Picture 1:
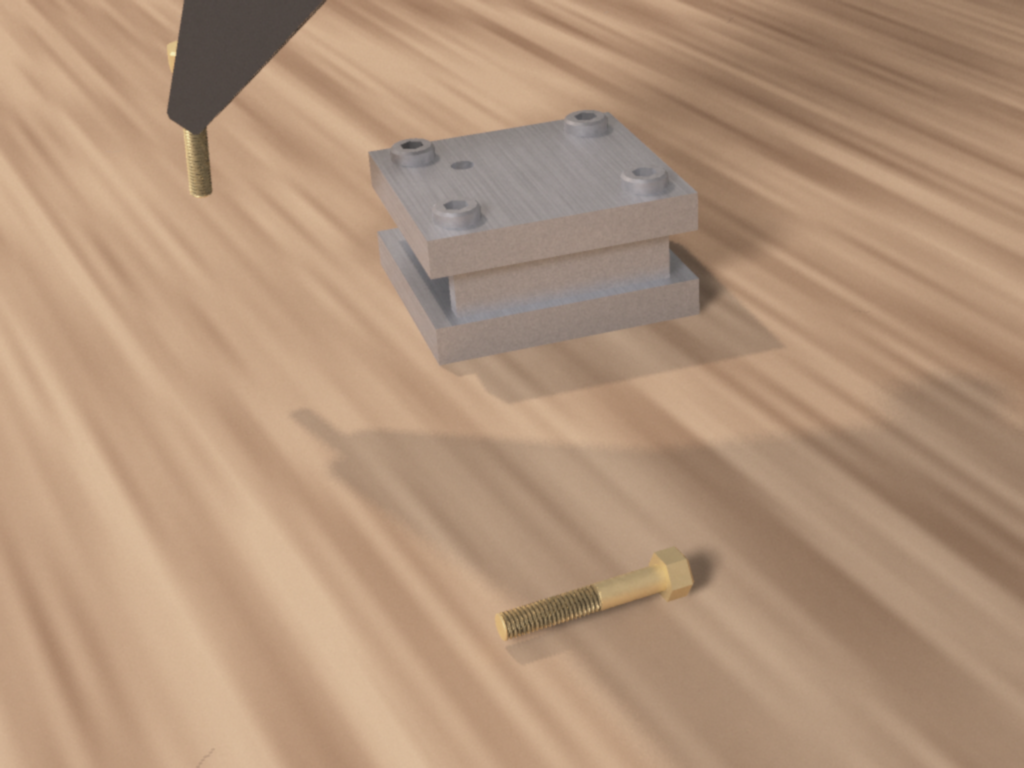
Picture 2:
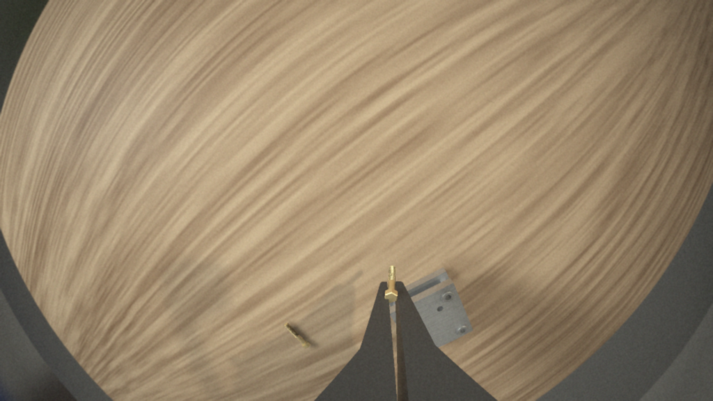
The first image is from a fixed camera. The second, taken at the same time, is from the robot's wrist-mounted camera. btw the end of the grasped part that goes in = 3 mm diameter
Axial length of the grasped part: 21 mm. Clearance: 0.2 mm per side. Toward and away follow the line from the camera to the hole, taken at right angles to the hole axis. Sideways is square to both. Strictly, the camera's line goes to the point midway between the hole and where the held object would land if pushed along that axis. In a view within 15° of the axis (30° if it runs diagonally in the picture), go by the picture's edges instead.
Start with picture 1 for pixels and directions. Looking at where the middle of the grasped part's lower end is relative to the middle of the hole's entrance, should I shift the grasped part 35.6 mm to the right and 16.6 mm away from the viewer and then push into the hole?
No. Swing the grasped part's rear end 4° to the left and 10° away from the viewer, pivoting on its tip. Then make that move, and guide it straight in.
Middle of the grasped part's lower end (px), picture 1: (201, 192)
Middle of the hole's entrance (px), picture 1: (462, 165)
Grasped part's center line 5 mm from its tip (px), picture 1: (198, 158)
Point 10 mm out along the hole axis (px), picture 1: (456, 98)
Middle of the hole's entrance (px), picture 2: (440, 308)
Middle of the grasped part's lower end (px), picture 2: (392, 268)
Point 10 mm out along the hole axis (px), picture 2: (445, 320)
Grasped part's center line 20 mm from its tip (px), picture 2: (391, 296)
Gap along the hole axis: 6.7 mm
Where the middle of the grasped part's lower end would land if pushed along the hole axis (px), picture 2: (390, 261)
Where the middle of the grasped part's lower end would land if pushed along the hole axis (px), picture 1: (209, 239)
